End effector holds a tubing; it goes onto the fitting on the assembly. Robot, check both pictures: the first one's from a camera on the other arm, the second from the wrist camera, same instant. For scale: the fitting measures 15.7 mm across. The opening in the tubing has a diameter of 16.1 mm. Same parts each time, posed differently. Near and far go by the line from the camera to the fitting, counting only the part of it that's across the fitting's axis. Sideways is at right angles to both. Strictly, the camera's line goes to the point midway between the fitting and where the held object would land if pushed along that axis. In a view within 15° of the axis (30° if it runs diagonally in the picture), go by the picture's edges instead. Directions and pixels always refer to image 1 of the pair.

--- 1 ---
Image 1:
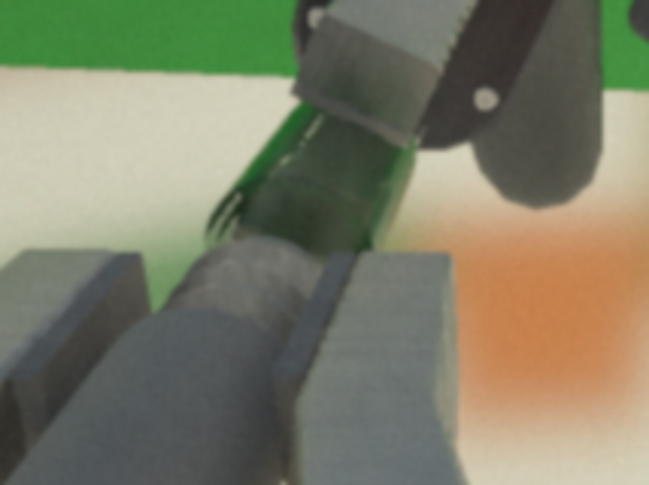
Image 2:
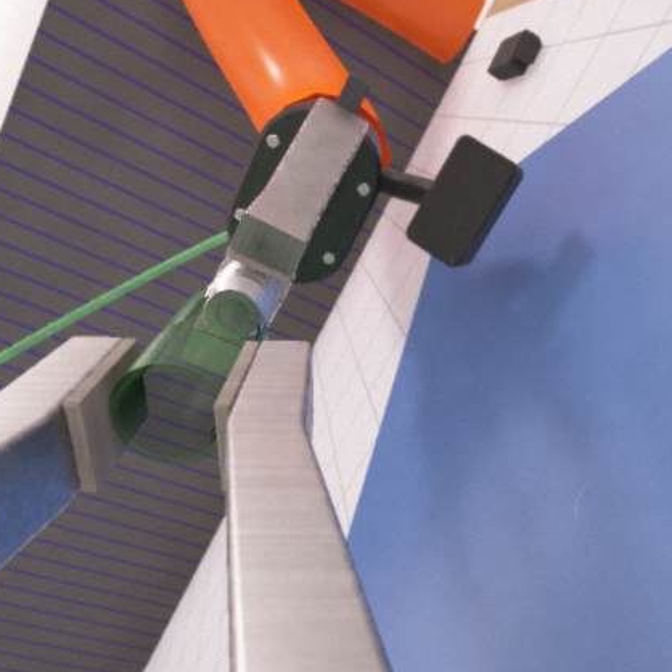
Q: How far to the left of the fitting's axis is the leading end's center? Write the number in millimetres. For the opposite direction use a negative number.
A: -0.1
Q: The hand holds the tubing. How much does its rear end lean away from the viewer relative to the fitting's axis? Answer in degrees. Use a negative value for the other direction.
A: 0
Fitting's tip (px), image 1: [268, 289]
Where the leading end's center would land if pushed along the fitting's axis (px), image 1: [269, 289]

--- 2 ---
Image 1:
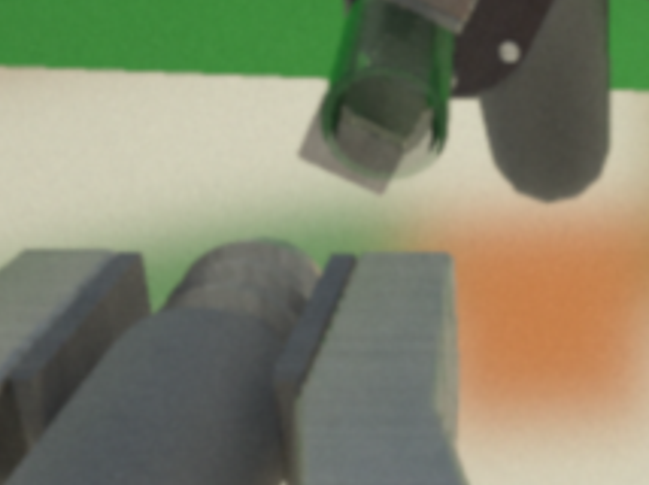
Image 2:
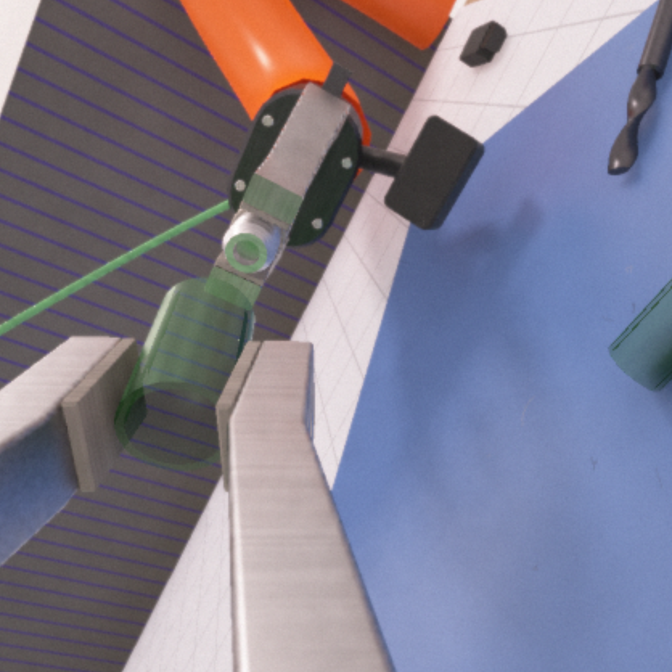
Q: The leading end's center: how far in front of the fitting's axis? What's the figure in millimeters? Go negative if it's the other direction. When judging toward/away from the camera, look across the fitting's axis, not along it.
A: +2.1
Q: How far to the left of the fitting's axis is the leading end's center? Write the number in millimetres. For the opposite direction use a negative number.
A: -2.8
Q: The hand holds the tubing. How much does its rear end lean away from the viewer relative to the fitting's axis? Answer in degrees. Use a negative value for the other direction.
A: -4
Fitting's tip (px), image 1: [268, 289]
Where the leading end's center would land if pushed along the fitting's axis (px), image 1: [301, 286]

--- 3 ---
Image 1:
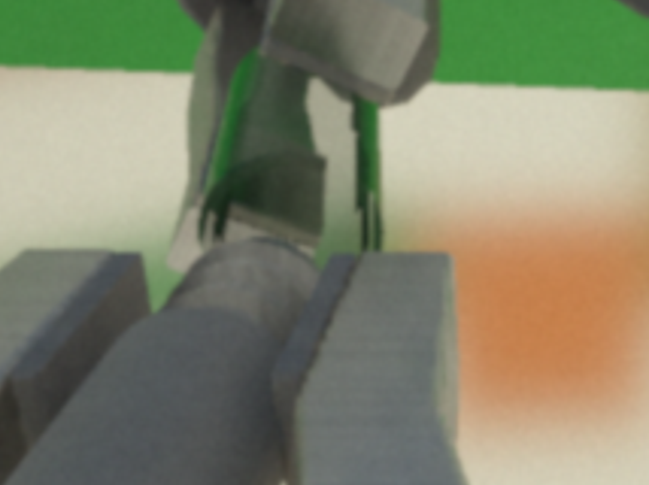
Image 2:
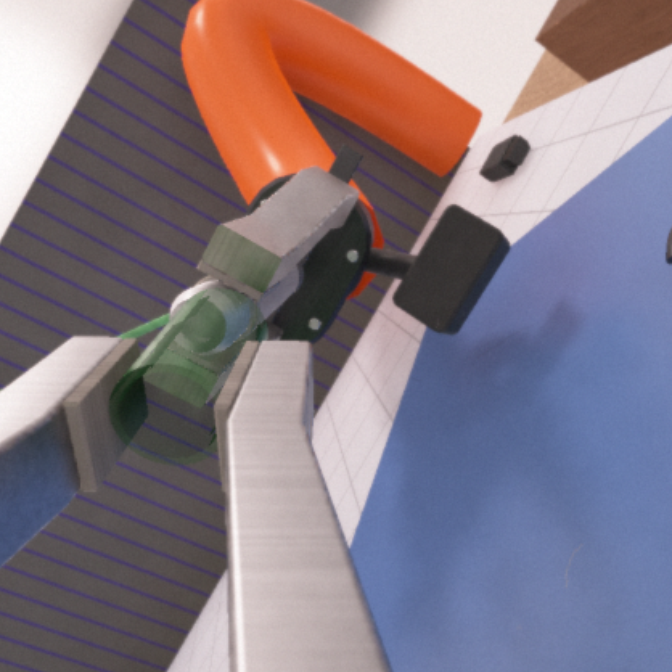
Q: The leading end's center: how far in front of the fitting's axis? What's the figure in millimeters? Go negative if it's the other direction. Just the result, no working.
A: +5.9
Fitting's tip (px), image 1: [268, 289]
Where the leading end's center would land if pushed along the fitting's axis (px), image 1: [287, 242]

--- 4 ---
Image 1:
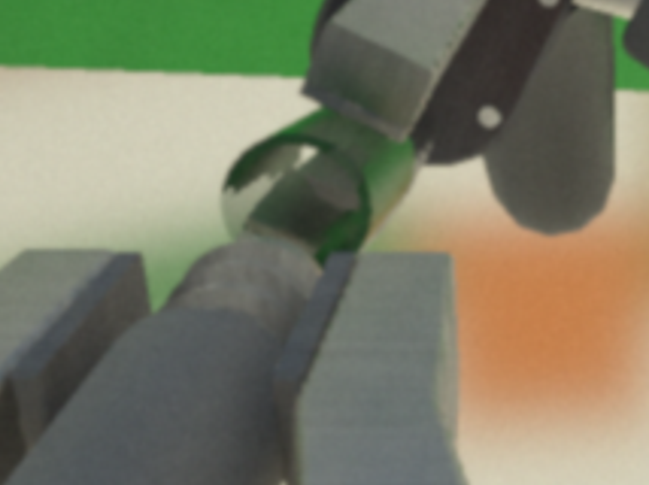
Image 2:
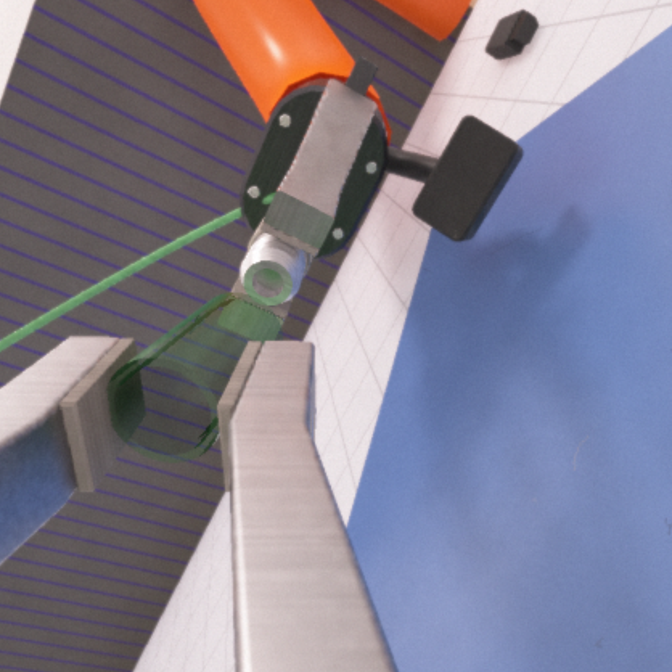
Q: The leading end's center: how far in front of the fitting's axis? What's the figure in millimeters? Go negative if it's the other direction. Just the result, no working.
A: -2.5
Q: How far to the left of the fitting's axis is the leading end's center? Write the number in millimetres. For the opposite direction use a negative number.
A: +2.0
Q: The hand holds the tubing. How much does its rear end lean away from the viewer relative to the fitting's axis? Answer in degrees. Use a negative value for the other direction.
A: +8
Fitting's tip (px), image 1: [268, 289]
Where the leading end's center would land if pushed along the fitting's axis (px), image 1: [241, 298]
